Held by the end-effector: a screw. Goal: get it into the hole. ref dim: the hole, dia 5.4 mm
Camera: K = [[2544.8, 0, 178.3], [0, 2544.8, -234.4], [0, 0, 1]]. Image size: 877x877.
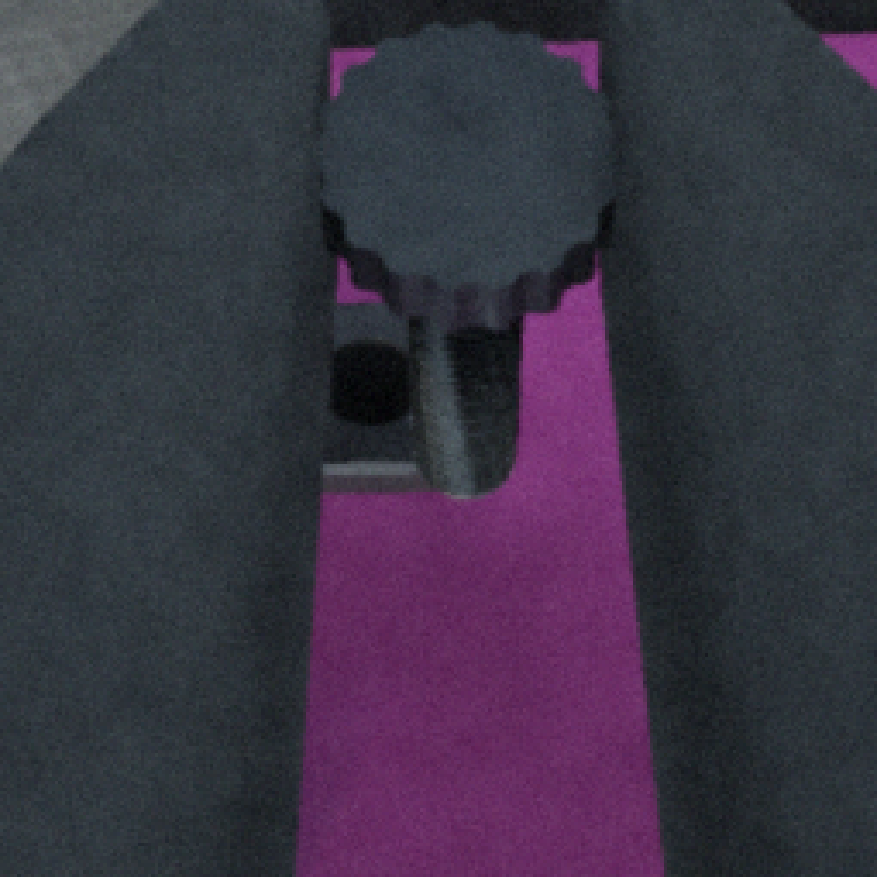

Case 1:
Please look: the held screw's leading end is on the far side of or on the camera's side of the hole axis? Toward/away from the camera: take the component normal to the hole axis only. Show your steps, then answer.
Tip at (465, 451), hole at (370, 381)
Gap along the axis ≈ 8.5 mm
Pushed straight in, it lands at (467, 546)
Its miss has a component of 167.5 px towards the camera
Scale that way ≈ 17.42 px/mm
Offset = 167.5 / 17.42 = 9.6 mm
=> Camera's side
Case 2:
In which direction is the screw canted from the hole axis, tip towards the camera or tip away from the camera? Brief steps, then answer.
If it were straight, the screw would be seen about 32° from end-on
It's seen about 24° from end-on
Its back end leans 32 - 24 = 8° towards the camera, so its tip points away from the camera
=> Away
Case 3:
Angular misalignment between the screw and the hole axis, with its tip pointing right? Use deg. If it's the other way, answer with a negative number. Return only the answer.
0
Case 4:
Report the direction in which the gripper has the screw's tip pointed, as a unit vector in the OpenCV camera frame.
[0.08, 0.63, 0.77]
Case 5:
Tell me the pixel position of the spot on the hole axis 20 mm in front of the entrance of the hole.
(354, 138)
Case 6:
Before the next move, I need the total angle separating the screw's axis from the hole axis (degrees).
8°
